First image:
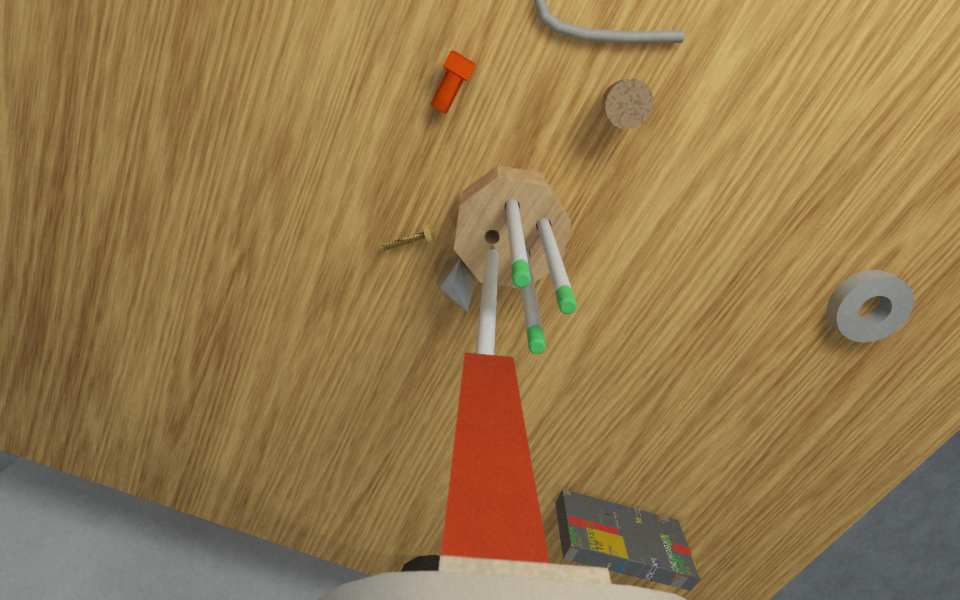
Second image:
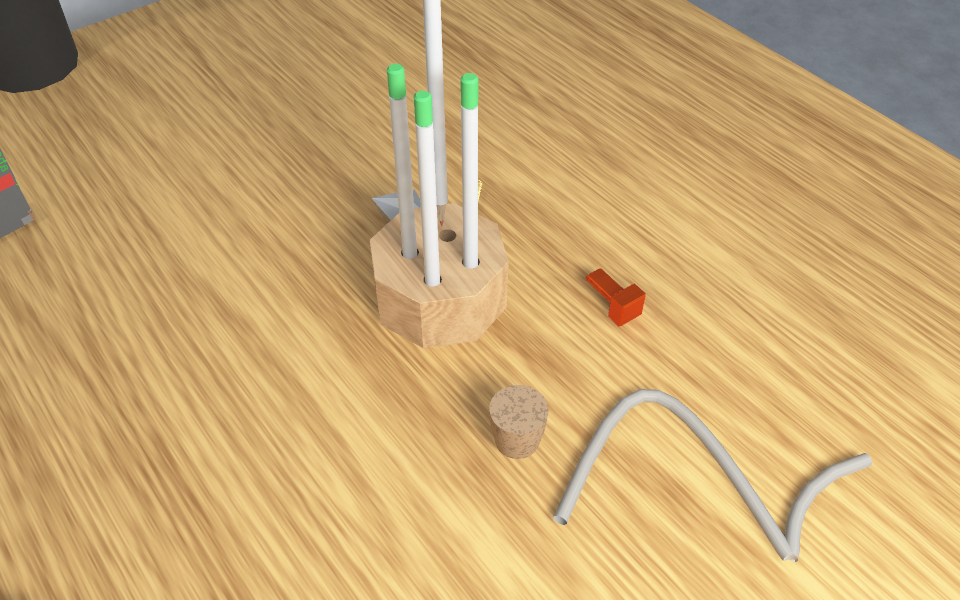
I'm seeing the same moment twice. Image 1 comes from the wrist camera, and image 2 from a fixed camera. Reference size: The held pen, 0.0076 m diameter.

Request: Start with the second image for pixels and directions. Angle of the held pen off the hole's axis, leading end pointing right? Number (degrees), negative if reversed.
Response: 0
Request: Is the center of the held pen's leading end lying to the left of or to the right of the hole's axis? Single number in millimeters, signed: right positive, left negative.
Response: -2.9
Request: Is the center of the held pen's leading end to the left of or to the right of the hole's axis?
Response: left
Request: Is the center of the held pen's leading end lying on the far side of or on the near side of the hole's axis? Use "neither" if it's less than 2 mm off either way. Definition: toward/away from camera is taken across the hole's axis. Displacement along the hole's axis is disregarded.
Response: neither
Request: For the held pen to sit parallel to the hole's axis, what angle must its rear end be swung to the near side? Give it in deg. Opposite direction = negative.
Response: 2
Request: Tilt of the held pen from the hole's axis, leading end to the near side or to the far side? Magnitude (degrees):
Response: 2° to the near side
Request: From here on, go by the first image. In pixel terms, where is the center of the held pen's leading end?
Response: (492, 244)
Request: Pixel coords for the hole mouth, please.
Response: (492, 236)
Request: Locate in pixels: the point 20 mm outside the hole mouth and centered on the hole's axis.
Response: (492, 247)
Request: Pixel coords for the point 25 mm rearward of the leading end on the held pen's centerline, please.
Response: (491, 260)
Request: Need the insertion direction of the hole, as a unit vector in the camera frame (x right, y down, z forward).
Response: [0.01, -0.41, 0.91]
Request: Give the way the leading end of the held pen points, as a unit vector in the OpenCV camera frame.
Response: [0.04, -0.43, 0.90]
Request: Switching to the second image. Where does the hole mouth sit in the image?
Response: (447, 235)
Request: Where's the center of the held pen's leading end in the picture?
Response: (441, 226)
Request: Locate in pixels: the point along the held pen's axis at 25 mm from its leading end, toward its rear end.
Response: (440, 189)
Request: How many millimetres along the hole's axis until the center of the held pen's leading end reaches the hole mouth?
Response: 6.1 mm
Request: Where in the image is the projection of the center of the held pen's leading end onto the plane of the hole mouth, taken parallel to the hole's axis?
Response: (442, 234)
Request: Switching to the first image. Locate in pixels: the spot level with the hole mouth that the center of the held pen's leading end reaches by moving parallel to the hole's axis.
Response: (492, 241)
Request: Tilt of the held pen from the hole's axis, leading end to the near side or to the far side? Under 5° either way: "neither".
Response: neither
